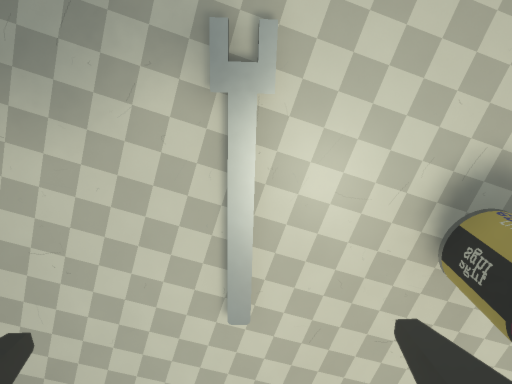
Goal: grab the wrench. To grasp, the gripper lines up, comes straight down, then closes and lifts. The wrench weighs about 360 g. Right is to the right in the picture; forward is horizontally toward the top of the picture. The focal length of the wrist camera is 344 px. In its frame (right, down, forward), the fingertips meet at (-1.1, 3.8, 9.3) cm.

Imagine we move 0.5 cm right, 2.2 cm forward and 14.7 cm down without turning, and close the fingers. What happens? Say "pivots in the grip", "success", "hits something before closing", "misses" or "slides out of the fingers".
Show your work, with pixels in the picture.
Open fingertips: (165, 146) and (315, 142)
Their height above the table: 0.6 cm
Way in: clear.
The fingers overlap it by 0.5 cm from their tips.
Width at the pads: 1.7 cm
Once gripped, the pads press on it head-on.
Weight: about 360 g
Center of mass: (241, 178), 2.4 cm horizontally from the middle of where it's gripped
The pads can hold that.
Answer: success

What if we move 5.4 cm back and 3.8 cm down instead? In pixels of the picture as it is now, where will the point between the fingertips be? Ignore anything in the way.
(227, 371)

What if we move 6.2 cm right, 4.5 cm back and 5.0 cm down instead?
(364, 332)
